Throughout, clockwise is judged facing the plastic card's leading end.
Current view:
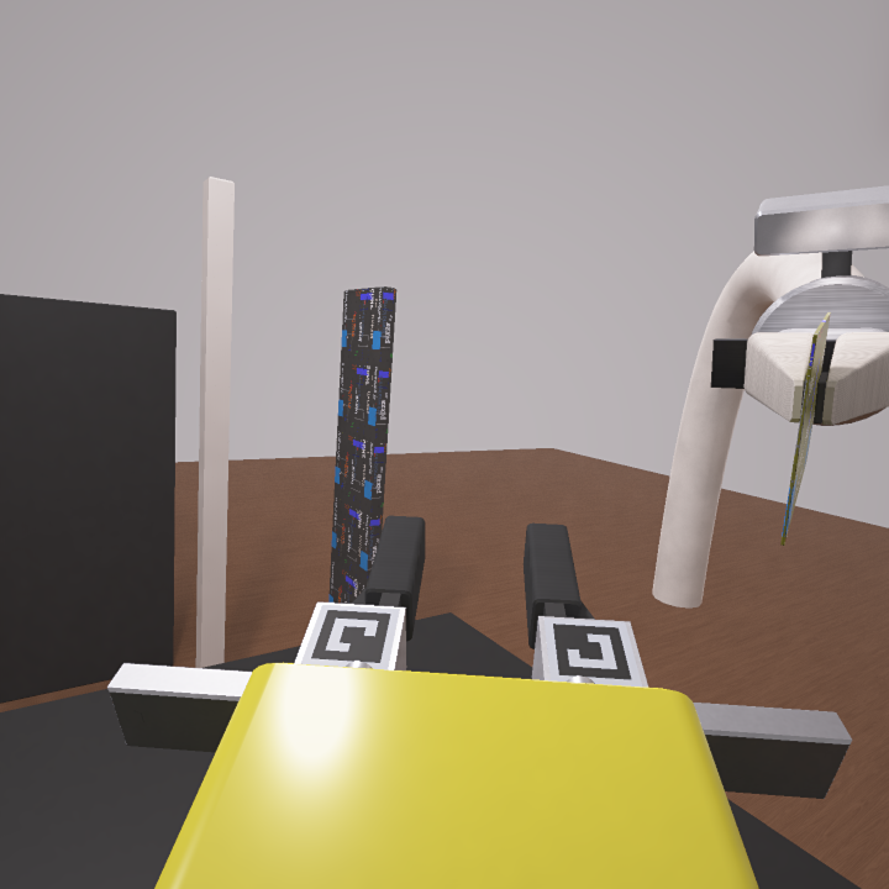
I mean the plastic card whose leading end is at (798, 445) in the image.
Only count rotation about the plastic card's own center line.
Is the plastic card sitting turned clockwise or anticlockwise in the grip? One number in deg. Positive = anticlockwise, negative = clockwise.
-3

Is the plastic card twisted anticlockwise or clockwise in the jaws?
clockwise
